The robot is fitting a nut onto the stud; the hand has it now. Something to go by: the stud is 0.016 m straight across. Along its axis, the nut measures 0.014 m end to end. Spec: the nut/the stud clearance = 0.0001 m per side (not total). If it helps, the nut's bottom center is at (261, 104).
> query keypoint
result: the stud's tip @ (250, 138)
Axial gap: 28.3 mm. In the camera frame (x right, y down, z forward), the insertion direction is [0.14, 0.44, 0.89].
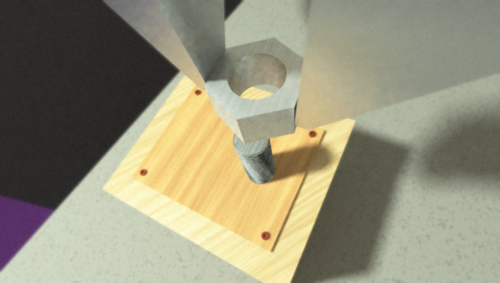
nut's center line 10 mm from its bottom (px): (258, 83)
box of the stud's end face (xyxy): [233, 123, 267, 154]
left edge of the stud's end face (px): (234, 142)
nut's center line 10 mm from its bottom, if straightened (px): (258, 84)
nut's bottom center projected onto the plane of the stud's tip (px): (269, 143)
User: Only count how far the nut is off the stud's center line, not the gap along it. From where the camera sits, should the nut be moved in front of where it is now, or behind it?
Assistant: behind
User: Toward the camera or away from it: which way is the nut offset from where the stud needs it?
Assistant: Toward
